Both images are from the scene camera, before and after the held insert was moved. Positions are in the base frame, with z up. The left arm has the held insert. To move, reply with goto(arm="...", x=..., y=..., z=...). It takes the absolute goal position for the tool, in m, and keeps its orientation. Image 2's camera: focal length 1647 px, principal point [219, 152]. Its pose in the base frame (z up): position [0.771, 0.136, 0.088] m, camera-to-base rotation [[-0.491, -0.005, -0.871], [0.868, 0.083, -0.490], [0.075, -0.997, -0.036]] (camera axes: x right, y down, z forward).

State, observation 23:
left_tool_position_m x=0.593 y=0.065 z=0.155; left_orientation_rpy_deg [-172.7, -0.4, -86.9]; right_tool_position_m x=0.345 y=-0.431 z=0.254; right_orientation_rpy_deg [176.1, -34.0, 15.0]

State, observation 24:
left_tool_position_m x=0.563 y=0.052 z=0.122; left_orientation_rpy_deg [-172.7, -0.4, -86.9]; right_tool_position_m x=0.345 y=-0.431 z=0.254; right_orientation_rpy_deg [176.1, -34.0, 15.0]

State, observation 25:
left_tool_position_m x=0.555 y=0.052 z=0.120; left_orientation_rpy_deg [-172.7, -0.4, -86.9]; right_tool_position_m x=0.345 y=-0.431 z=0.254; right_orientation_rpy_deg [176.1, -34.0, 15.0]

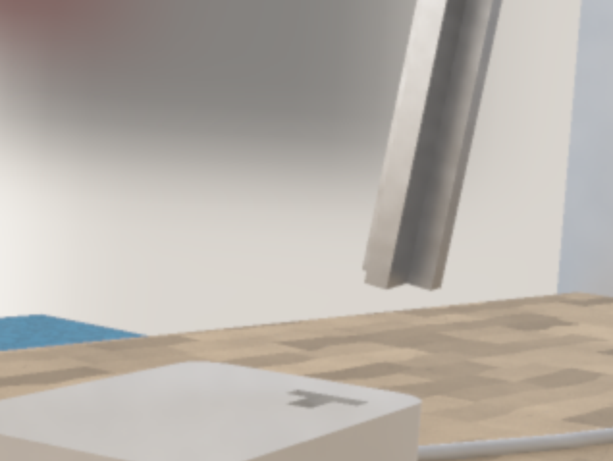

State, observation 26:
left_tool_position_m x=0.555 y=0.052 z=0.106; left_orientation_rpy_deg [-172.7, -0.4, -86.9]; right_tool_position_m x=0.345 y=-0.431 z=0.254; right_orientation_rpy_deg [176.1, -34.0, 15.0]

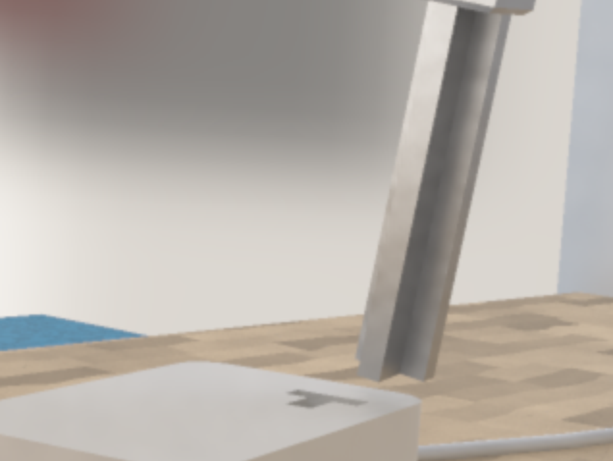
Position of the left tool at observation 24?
x=0.563 y=0.052 z=0.122
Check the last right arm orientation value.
[176.1, -34.0, 15.0]
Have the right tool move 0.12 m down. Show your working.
Now at x=0.345 y=-0.431 z=0.254
Move by x=0.000 y=0.000 z=-0.120
x: 0.345 + 0.000 = 0.345
y: -0.431 + 0.000 = -0.431
z: 0.254 - 0.120 = 0.134
So: goto(arm="right", x=0.345, y=-0.431, z=0.134)
